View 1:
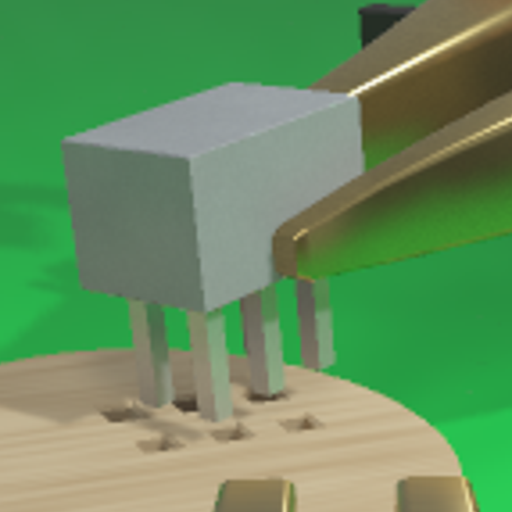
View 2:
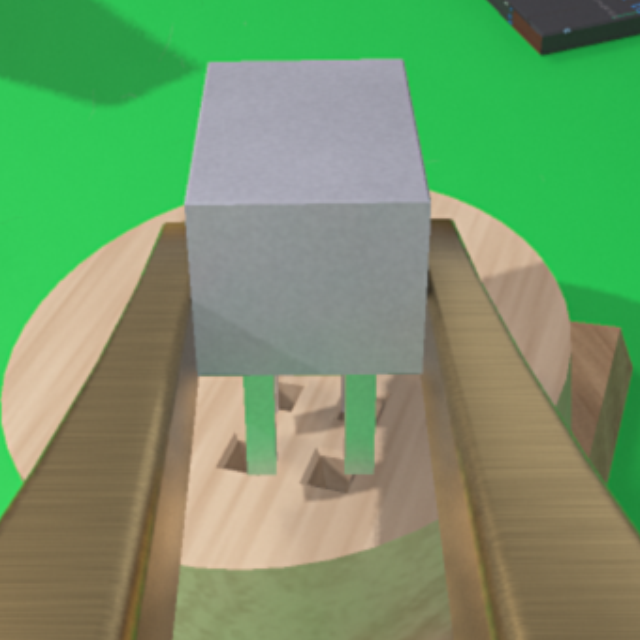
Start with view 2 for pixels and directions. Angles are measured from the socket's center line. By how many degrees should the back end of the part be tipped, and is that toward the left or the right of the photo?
8°, toward the left.
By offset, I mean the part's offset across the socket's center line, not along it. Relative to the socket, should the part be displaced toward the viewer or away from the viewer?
Away from the viewer
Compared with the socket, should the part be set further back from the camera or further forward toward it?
Further back
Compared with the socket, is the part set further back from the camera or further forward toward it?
Further forward
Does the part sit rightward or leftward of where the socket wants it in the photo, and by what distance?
Leftward, 1.4 mm
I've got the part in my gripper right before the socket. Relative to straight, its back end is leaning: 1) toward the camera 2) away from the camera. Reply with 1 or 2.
2
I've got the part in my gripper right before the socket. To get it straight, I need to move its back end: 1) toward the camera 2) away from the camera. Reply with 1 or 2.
1
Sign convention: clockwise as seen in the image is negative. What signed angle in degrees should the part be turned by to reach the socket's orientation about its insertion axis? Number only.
-21
